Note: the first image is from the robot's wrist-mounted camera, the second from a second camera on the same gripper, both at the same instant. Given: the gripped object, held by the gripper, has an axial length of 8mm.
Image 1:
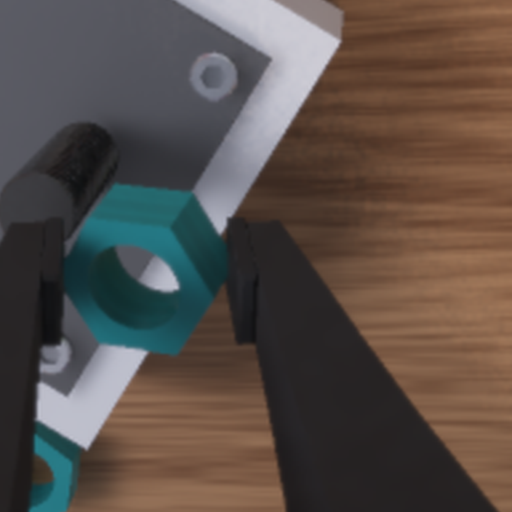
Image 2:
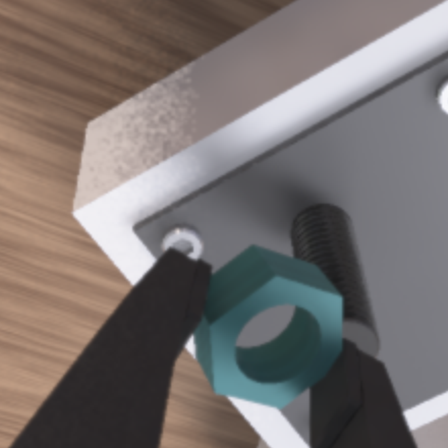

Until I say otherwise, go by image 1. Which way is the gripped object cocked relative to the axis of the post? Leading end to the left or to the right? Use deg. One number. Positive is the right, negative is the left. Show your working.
Leading end at [158, 249]
10 mm back along its center line: [128, 295]
If it were straight, that would be at [145, 277]
The difference has a component of 18.0 px to the left
At about 9.23 px/mm, that's 18.0 / 9.23 = 2.0 mm
Its rear end leans asin(2.0 / 10) = 12° that way, so its leading end points to the right
So: +12
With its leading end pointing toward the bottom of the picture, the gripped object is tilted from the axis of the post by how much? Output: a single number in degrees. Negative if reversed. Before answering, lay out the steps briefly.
Leading end at [158, 249]
10 mm back along its center line: [128, 295]
If it were straight, that would be at [145, 277]
The difference has a component of 19.6 px toward the bottom of the picture
At about 8.88 px/mm, that's 19.6 / 8.88 = 2.2 mm
Its rear end leans asin(2.2 / 10) = 13° that way, so its leading end points toward the top of the picture
So: -13
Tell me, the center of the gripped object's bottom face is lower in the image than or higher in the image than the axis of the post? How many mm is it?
lower, 2.6 mm
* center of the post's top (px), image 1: [36, 213]
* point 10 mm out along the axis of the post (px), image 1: [15, 238]
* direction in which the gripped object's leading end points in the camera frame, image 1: [0.35, -0.47, 0.81]
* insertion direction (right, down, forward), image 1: [0.16, -0.28, 0.95]
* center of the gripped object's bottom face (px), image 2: [254, 309]
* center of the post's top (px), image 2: [343, 349]
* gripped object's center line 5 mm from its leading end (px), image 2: [268, 330]
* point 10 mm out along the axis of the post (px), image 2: [353, 400]
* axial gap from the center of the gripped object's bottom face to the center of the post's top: 3.6 mm
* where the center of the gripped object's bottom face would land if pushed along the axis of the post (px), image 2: [253, 292]
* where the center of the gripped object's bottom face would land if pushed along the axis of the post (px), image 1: [163, 240]
